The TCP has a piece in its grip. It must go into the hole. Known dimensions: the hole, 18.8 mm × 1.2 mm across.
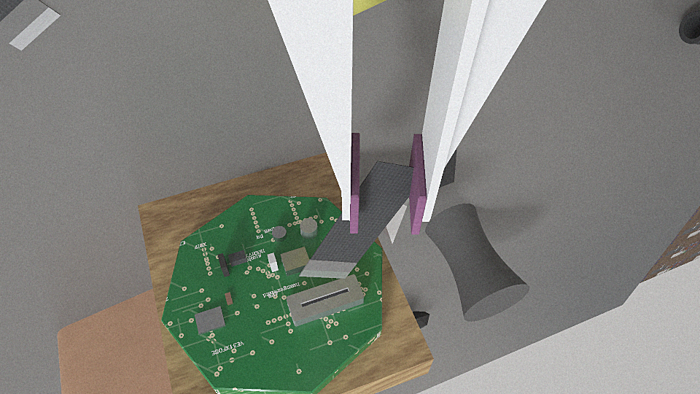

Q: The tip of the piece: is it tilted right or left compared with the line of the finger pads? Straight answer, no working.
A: Left
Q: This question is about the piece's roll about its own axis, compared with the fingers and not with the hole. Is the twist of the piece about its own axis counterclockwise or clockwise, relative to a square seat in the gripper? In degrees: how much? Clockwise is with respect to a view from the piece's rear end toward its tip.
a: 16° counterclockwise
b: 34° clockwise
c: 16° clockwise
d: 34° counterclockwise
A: a
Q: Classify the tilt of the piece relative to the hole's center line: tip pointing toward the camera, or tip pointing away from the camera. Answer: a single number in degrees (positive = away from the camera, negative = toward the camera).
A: -8
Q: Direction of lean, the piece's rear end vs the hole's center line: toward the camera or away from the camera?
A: Away
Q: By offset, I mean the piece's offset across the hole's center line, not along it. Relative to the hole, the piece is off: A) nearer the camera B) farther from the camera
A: A
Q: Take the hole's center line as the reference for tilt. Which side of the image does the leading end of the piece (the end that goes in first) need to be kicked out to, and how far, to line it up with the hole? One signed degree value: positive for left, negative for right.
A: -26°
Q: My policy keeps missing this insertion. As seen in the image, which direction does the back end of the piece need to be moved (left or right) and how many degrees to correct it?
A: Left, 26 degrees
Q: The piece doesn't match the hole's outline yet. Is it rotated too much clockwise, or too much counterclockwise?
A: It's rotated too much clockwise.
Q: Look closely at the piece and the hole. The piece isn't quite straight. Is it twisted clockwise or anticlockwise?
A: clockwise
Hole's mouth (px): (325, 297)
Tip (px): (322, 276)
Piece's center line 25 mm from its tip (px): (353, 234)
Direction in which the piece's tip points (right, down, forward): [-0.43, 0.64, 0.64]
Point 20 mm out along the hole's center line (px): (323, 273)
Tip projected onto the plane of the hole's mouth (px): (324, 302)
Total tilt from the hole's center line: 27°
